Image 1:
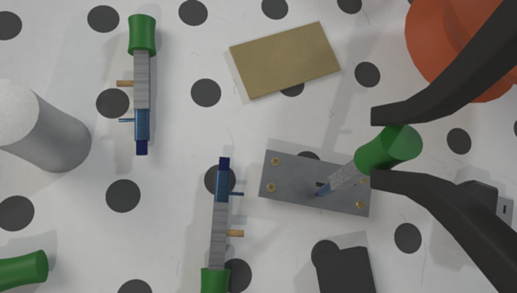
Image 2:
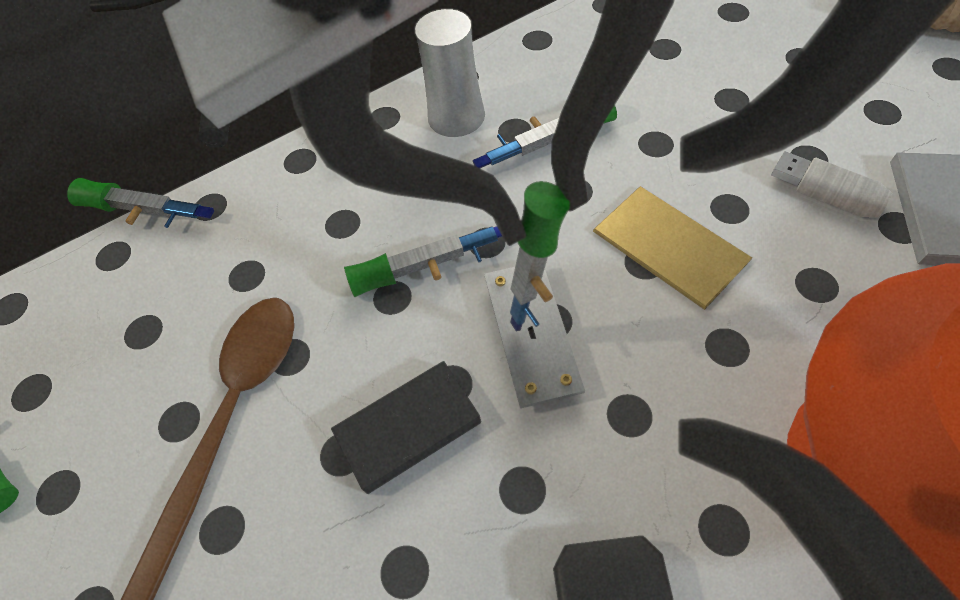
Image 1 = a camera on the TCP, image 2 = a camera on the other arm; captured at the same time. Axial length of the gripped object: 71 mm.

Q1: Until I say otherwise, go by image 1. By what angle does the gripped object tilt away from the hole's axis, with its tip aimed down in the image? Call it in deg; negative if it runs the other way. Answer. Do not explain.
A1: 8
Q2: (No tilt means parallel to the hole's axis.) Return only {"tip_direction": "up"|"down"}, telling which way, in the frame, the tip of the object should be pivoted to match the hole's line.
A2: {"tip_direction": "up"}
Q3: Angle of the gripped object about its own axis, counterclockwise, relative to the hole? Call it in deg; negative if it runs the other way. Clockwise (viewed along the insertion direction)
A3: 17
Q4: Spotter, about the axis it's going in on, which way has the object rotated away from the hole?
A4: Counterclockwise
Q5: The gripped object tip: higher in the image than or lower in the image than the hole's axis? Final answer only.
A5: Lower
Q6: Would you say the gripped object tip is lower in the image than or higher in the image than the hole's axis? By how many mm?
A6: Lower, 4.6 mm
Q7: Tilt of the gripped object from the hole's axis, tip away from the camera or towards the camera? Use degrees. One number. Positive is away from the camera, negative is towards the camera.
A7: -4
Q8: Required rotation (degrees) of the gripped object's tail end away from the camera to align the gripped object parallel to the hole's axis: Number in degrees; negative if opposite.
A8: -4
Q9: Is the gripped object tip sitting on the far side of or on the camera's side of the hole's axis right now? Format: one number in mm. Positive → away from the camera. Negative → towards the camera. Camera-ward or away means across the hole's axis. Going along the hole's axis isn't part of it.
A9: -4.1
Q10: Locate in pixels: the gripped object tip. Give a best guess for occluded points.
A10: (319, 194)
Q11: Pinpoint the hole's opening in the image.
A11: (320, 184)
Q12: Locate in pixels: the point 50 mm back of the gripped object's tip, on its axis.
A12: (368, 163)
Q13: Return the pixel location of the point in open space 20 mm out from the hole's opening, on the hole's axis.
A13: (335, 180)
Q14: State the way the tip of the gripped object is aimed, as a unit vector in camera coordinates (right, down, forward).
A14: [-0.18, 0.35, 0.92]
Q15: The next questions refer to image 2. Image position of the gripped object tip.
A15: (515, 325)
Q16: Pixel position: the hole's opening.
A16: (531, 332)
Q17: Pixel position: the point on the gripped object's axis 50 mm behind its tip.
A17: (535, 245)
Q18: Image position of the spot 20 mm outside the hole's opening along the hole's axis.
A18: (531, 307)
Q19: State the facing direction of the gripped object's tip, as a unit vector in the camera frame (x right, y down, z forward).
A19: [-0.07, 0.53, 0.85]
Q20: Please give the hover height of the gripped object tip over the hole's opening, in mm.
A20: 5.2 mm
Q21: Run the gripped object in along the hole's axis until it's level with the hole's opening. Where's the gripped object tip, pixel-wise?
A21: (515, 332)
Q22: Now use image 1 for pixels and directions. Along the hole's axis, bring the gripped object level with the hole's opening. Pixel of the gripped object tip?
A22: (315, 195)
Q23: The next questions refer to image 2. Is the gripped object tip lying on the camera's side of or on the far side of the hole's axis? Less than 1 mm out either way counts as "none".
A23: none
